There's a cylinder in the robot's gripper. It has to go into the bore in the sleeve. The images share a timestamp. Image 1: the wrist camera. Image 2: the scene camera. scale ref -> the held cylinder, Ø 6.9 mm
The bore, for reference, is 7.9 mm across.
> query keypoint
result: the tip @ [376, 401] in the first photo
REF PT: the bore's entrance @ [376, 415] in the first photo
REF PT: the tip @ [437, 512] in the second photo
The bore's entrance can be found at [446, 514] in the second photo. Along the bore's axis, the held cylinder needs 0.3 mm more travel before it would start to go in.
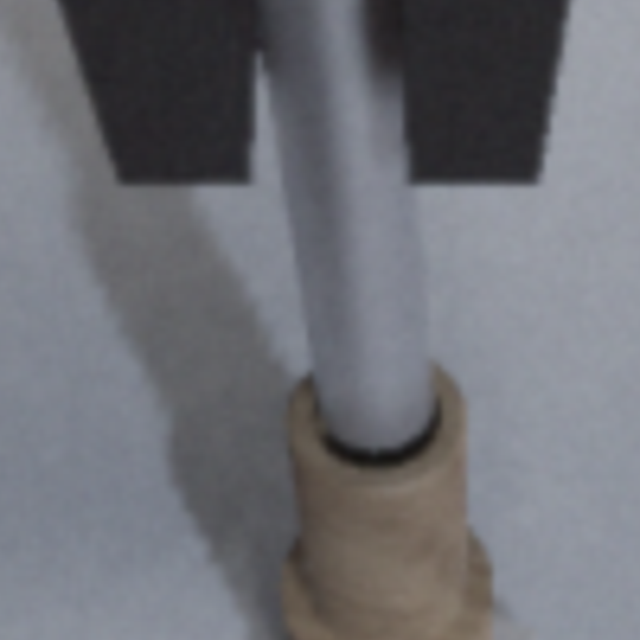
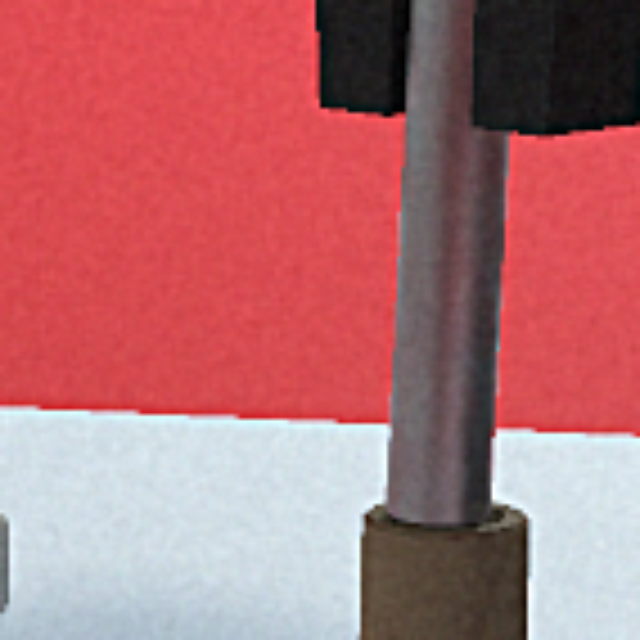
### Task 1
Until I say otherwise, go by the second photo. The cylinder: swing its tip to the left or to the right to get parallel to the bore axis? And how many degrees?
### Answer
1.5° right

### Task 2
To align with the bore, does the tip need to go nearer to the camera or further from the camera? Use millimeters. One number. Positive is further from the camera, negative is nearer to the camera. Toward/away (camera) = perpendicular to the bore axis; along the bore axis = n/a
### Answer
0.6
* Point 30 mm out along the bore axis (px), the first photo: [352, 20]
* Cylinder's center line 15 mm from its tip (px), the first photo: [356, 230]
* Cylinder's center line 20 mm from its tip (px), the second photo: [453, 210]
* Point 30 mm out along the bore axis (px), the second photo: [456, 59]
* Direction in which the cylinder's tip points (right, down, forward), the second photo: [-0.05, 1.00, 0.07]
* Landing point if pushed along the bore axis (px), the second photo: [437, 516]
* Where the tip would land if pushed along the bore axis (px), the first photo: [376, 403]
